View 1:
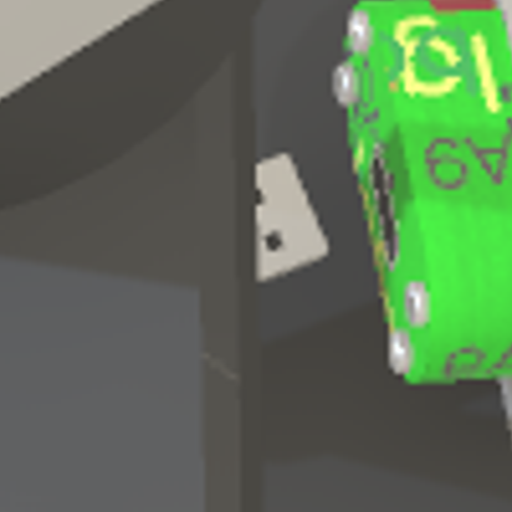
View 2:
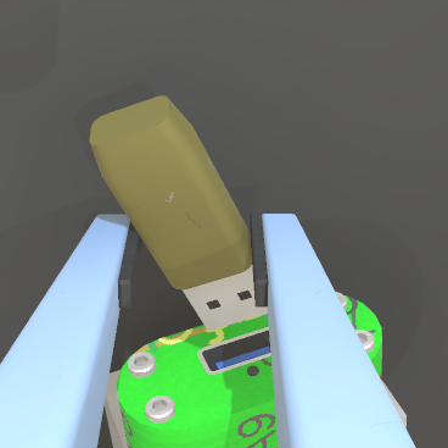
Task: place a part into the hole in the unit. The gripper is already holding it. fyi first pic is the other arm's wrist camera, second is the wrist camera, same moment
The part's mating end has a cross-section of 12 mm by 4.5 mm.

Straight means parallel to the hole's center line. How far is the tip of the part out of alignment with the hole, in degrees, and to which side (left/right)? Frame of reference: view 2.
17.7 degrees, right
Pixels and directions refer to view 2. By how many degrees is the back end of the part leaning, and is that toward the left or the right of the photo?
17.7°, toward the left.
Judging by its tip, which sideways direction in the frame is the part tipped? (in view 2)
Right
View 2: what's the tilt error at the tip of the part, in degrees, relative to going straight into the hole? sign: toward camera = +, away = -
-5.4°
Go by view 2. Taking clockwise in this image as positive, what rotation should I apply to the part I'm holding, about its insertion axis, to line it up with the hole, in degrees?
-20.2°
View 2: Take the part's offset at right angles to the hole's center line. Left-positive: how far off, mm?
-1 mm
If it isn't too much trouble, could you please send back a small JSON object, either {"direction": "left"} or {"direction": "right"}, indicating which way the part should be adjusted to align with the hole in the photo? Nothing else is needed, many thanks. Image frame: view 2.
{"direction": "left"}
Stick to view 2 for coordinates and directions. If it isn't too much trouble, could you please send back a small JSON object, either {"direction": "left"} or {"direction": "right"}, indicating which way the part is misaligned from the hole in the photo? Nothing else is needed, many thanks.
{"direction": "right"}
